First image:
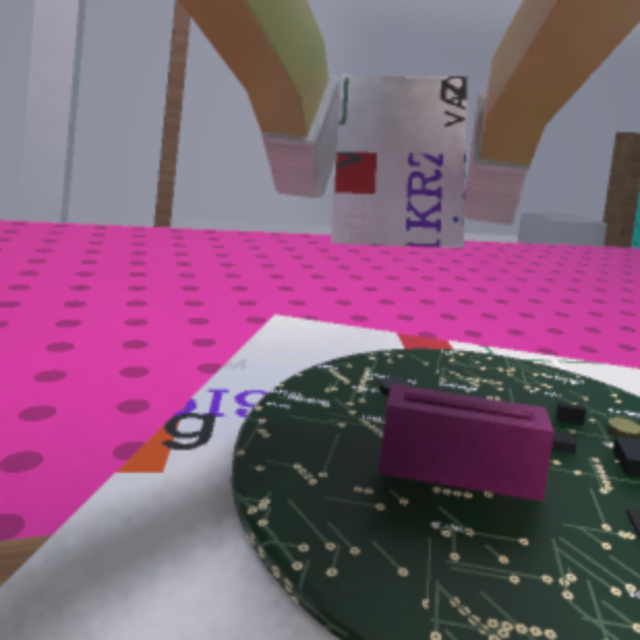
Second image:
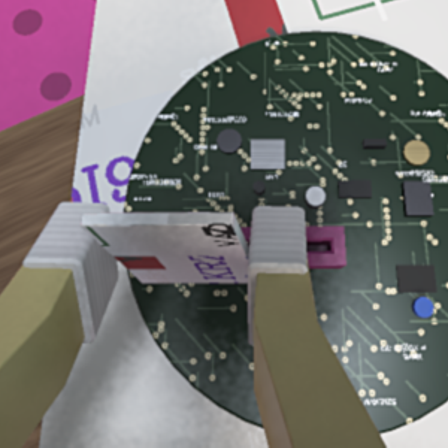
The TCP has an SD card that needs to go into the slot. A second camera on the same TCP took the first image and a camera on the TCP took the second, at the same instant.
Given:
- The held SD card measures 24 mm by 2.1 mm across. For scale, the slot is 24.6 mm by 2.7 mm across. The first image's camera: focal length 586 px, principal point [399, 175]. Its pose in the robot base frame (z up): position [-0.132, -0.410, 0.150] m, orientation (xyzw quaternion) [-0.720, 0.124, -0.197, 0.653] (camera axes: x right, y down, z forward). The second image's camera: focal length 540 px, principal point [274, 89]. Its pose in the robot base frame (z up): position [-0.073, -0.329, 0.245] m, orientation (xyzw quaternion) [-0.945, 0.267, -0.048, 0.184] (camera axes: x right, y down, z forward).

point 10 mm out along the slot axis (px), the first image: [475, 357]
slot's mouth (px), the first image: [468, 406]
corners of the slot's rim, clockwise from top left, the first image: [407, 393], [529, 413], [531, 419], [406, 399]
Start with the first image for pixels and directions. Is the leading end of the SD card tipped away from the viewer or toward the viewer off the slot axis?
toward
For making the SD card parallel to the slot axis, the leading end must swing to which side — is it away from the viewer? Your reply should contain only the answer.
yes
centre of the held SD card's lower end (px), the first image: [397, 245]
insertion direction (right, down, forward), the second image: [0.01, 0.37, 0.93]
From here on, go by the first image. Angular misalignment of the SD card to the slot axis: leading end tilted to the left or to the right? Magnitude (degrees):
right, 6 degrees
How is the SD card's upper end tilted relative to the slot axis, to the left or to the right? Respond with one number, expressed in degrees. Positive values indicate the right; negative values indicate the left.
-6
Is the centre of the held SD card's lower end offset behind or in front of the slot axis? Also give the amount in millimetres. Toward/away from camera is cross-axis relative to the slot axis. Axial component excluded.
in front, 9.5 mm
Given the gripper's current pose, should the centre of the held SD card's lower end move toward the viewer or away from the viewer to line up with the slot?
away
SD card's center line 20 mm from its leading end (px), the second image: [175, 244]
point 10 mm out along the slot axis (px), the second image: [285, 241]
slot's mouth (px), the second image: [284, 246]
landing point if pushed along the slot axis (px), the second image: [217, 284]
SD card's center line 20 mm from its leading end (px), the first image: [401, 138]
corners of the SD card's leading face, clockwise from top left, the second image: [144, 272], [259, 272], [259, 283], [142, 282]
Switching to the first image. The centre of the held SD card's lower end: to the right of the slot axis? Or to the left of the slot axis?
left
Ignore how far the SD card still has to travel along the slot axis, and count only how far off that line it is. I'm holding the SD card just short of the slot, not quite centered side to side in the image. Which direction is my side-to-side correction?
Rightward.
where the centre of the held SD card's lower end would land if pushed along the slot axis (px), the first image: [376, 414]
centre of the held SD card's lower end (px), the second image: [200, 277]
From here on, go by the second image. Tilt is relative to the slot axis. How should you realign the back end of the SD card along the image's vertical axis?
Tilt it down
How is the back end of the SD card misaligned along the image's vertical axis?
Tilted up
